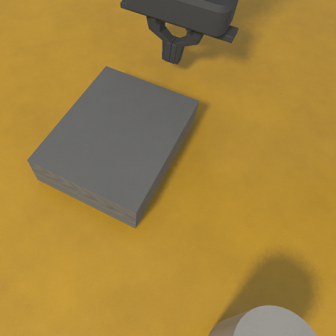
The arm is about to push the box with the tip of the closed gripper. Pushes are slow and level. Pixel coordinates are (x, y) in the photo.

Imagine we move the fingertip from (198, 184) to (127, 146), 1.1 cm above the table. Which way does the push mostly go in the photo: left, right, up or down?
left

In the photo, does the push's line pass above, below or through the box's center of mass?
Through it

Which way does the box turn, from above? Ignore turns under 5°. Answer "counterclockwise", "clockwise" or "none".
none
